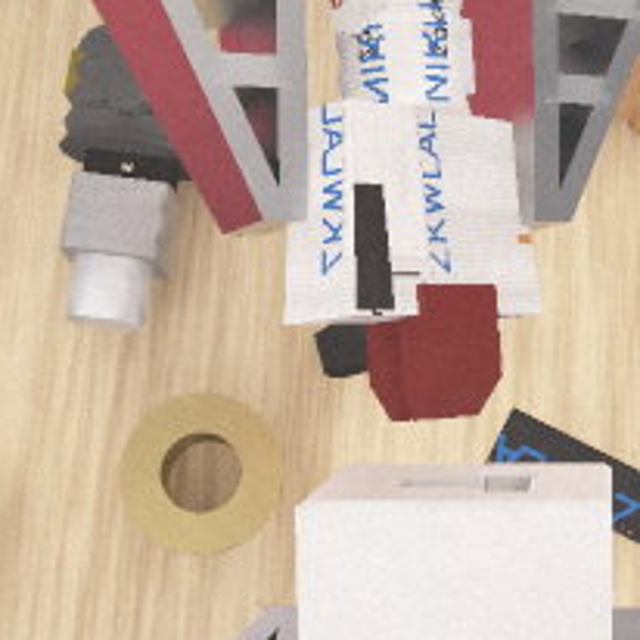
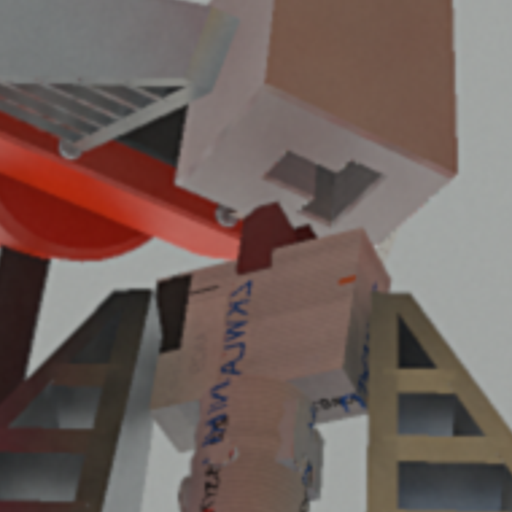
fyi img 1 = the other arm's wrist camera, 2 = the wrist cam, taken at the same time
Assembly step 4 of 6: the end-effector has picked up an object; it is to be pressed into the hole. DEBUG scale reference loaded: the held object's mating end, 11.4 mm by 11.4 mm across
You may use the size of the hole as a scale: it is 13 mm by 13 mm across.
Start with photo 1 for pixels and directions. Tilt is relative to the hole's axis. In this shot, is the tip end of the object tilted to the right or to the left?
It's tilted to the right.
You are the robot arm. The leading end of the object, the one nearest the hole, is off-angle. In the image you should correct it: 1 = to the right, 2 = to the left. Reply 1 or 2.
2
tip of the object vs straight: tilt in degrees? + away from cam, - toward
-6°
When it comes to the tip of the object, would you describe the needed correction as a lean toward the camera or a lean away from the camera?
Away
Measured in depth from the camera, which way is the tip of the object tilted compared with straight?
Toward the camera
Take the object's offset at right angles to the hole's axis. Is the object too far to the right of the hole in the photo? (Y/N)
N
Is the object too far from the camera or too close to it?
Too close to the camera, by 2.3 mm.
